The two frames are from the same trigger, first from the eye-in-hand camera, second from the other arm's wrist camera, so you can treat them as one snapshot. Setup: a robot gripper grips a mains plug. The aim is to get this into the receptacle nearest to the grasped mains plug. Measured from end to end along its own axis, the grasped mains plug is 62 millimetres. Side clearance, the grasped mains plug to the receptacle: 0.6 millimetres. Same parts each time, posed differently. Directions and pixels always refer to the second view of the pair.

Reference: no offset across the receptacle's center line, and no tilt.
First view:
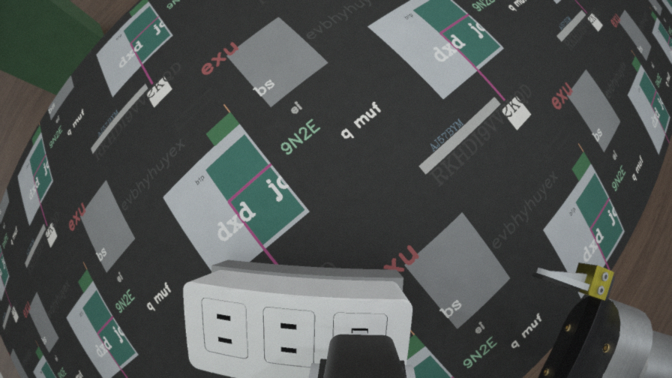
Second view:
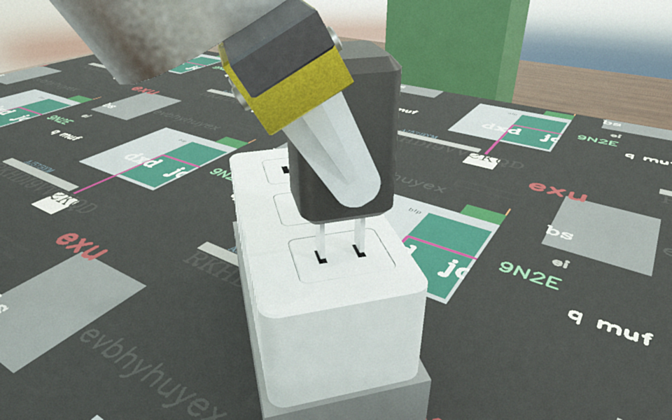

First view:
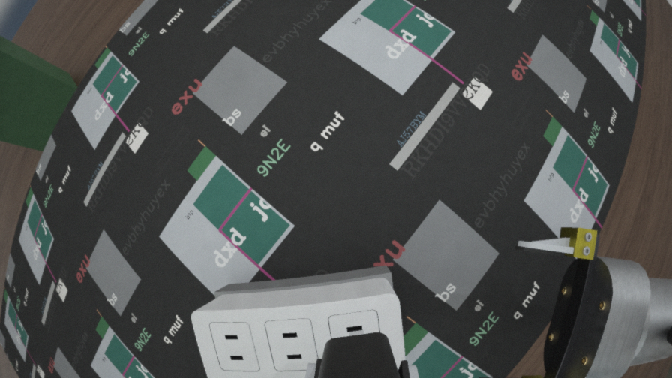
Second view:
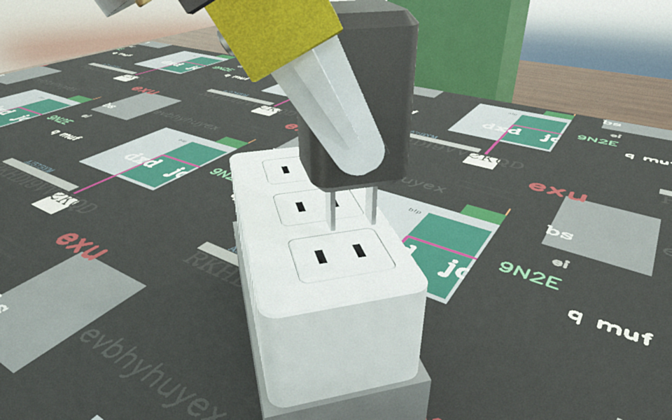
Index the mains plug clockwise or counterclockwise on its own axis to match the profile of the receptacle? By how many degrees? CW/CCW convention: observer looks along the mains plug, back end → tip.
0°

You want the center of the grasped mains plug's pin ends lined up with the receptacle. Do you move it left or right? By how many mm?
left, 3.2 mm

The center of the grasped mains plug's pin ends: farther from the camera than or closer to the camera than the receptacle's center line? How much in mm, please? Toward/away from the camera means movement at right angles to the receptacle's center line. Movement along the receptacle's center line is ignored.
closer, 0.3 mm
